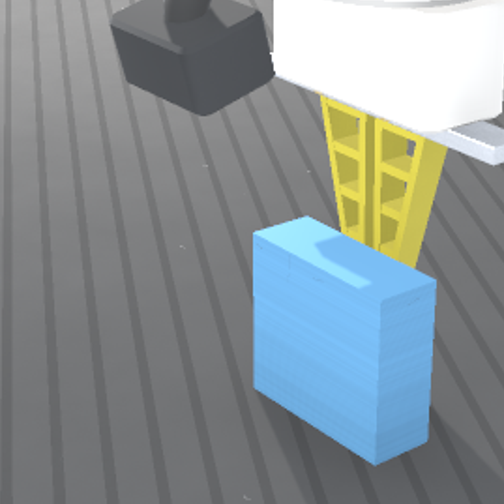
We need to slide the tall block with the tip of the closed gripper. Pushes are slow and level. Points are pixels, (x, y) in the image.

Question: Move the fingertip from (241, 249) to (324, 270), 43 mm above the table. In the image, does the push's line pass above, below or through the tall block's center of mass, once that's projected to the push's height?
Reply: Above it

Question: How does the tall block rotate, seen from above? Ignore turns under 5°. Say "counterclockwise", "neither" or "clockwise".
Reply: clockwise
